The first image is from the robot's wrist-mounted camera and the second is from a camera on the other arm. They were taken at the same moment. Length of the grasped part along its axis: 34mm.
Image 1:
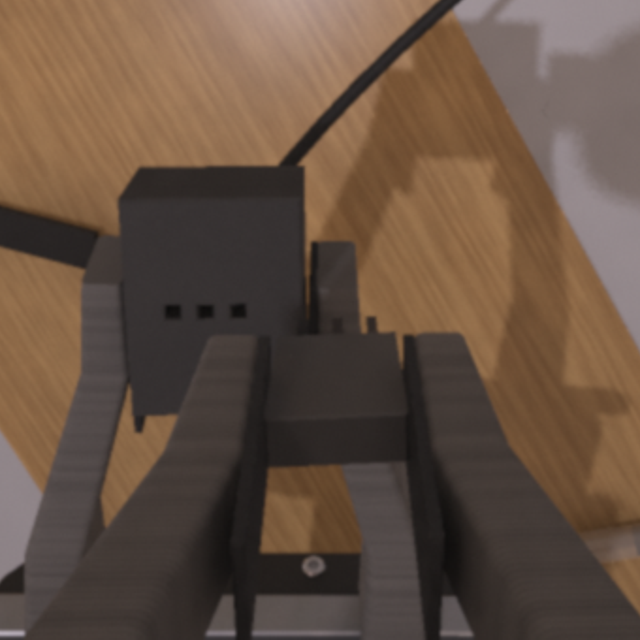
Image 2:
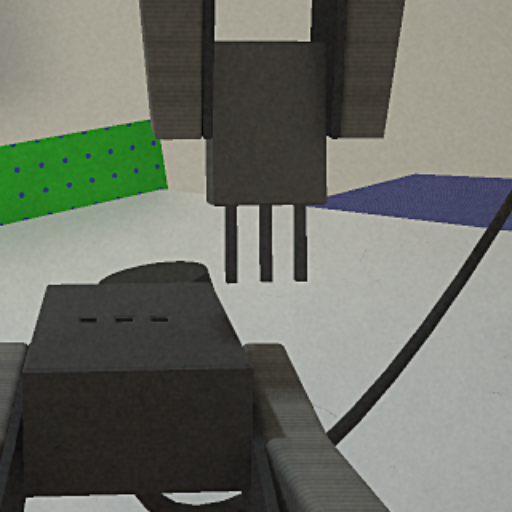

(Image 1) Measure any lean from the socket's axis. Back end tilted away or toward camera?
toward
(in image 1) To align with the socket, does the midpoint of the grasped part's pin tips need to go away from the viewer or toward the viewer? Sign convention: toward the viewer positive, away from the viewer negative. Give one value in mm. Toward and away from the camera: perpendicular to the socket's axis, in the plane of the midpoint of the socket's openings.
-4
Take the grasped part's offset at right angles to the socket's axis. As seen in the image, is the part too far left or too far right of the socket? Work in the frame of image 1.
Too far right
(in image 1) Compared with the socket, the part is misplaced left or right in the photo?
Right
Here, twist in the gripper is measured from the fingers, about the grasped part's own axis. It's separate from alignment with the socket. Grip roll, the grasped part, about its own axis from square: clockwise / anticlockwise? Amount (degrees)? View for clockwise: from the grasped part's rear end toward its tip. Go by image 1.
2.0° anticlockwise
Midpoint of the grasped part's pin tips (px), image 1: (337, 322)
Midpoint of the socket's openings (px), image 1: (205, 312)
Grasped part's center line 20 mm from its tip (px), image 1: (337, 383)
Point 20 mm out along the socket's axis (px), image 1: (184, 383)
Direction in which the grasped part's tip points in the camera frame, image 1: [-0.02, -0.14, 0.99]
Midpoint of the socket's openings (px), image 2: (124, 318)
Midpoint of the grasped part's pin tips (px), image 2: (266, 281)
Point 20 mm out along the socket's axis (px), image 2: (123, 180)
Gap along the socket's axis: 5 mm
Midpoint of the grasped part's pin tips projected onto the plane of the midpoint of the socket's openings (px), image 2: (265, 314)
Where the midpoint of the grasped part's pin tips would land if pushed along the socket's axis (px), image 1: (337, 307)
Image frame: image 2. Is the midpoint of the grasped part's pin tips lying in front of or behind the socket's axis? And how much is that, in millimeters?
3 mm behind
